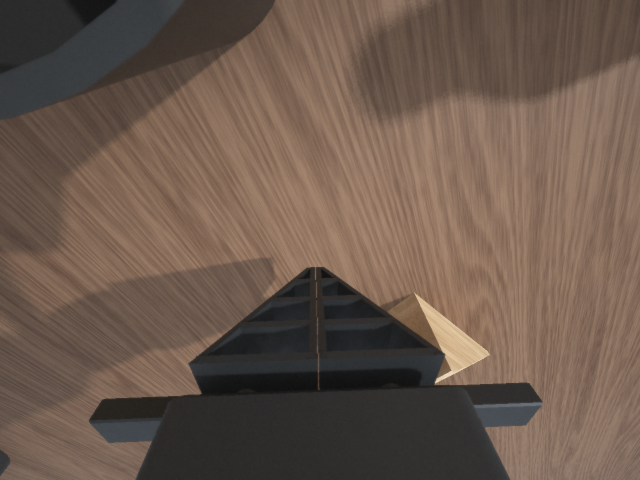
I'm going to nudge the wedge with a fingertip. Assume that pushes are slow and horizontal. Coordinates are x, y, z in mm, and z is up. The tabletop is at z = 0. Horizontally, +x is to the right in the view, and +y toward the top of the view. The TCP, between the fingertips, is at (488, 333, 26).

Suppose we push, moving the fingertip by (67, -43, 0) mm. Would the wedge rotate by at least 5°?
Yes

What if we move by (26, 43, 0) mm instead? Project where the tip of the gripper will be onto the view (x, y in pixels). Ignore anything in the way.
(385, 189)

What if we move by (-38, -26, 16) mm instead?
(230, 349)

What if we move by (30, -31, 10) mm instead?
(379, 343)

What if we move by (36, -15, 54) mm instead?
(435, 431)
